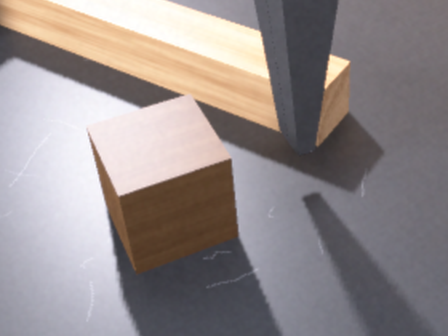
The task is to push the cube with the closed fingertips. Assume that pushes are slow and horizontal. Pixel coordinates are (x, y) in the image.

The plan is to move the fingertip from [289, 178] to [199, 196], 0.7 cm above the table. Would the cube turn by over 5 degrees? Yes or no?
No

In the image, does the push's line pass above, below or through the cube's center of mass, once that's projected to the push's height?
Through it

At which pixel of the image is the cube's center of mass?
[164, 182]

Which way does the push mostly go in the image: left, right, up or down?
left
